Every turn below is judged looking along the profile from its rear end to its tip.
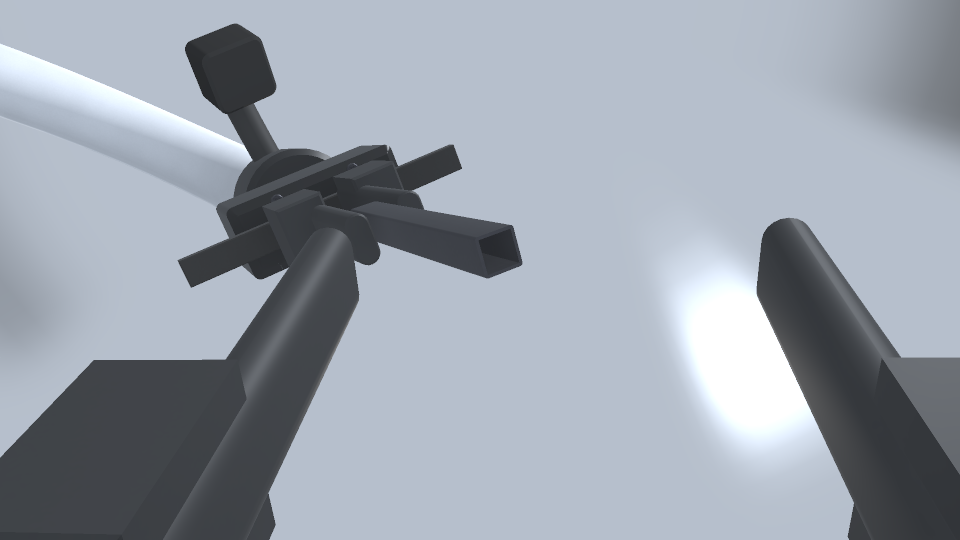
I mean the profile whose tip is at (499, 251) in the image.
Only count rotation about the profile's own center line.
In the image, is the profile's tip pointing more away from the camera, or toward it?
toward
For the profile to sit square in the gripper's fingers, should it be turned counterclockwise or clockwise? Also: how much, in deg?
clockwise, 5°
